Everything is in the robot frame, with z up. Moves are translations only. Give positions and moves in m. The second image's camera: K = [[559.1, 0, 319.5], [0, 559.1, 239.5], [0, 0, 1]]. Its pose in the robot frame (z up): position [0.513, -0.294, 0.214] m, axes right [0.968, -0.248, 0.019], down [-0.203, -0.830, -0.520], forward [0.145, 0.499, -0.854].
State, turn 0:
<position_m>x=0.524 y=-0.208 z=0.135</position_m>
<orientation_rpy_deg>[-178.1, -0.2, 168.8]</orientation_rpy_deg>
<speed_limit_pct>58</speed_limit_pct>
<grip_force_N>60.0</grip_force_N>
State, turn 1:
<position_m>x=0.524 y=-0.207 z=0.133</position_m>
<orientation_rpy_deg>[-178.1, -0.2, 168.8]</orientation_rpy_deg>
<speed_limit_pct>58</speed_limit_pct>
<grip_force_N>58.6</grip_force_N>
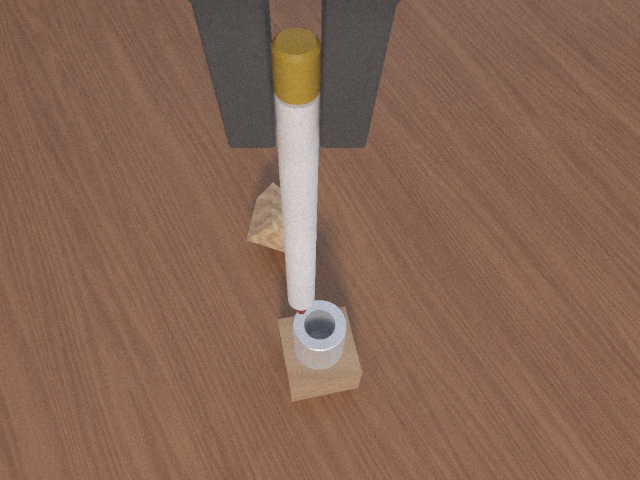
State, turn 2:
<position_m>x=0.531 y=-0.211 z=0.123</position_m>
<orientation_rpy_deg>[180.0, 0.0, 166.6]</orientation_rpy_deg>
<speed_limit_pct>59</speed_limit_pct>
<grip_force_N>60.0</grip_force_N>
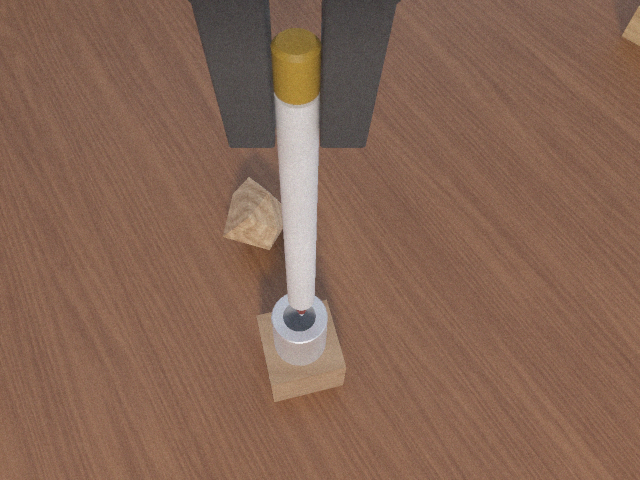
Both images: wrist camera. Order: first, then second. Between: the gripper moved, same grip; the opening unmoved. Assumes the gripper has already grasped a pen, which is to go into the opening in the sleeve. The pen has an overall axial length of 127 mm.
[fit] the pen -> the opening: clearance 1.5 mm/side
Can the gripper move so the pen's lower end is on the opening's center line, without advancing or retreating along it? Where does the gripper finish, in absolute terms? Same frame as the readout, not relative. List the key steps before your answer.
Now at x=0.531 y=-0.211 z=0.123
Move by x=-0.001 y=0.000 z=0.000
x: 0.531 - 0.001 = 0.530
y: -0.211 + 0.000 = -0.211
z: 0.123 + 0.000 = 0.123
Answer: x=0.530 y=-0.211 z=0.123
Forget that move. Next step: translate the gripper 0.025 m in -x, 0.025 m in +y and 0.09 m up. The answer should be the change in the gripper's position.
x=-0.025 y=0.025 z=0.090
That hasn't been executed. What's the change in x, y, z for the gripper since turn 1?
x=0.007 y=-0.004 z=-0.010
